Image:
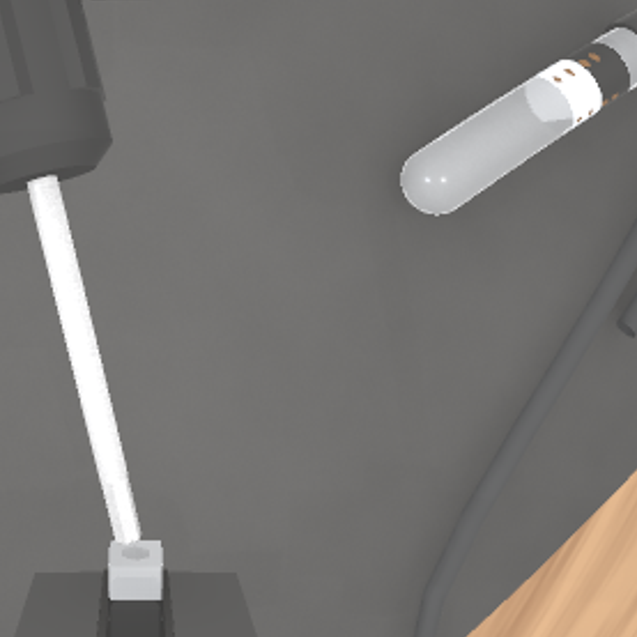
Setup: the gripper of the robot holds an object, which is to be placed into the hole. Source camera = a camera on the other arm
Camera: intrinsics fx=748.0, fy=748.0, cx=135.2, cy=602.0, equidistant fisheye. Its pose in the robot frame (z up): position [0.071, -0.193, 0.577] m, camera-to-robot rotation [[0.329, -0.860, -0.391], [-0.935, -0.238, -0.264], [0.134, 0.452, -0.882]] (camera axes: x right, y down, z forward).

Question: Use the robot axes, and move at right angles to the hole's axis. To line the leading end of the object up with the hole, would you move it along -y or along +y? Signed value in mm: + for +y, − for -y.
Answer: -1.3
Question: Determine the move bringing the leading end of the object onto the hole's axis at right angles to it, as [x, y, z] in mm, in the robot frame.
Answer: [0.7, -1.3, -3.0]
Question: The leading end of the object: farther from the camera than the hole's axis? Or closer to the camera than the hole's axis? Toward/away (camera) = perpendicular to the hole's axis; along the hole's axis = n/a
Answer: Closer
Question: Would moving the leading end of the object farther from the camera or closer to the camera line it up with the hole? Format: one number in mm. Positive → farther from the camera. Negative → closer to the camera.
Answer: 3.2
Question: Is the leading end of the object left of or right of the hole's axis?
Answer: Left
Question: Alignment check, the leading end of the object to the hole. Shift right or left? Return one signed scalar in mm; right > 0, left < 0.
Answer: 1.0
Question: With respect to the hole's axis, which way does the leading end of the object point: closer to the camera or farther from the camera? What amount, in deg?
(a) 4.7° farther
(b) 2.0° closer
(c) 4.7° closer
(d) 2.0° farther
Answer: c
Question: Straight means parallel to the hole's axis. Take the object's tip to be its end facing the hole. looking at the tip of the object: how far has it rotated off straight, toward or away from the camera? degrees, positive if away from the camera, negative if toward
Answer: -4.7°
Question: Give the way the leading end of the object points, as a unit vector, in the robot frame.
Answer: [-0.85, -0.52, 0.04]
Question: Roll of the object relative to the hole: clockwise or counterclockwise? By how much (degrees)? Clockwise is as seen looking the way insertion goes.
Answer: Unclear from this view: somewhere between 31.0° clockwise and 8.0° counterclockwise. A closer look or another angle would help.
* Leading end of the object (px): [129, 539]
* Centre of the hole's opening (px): [135, 553]
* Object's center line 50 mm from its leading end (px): [49, 212]
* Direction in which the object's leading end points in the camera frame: [0.22, 0.88, 0.43]
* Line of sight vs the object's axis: 69.1°
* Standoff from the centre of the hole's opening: 3.9 mm
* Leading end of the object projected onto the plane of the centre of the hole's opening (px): [129, 562]
